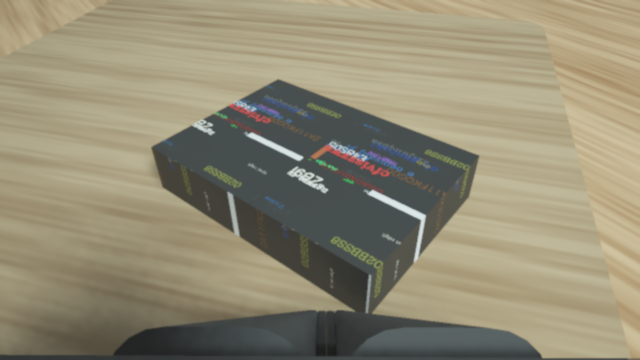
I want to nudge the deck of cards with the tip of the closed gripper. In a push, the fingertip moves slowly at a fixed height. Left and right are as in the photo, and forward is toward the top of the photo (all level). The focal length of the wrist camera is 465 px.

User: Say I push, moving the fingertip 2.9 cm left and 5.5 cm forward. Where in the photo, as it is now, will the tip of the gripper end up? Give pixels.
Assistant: (241, 200)

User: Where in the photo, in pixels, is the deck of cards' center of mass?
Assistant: (312, 172)

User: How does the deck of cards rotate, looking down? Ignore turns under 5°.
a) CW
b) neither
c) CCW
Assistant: a

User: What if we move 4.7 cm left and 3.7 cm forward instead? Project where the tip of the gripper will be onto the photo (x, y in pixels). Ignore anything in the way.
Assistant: (178, 238)

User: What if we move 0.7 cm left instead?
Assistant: (300, 340)

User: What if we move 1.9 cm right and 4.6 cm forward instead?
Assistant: (380, 216)

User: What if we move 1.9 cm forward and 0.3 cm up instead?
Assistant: (324, 274)
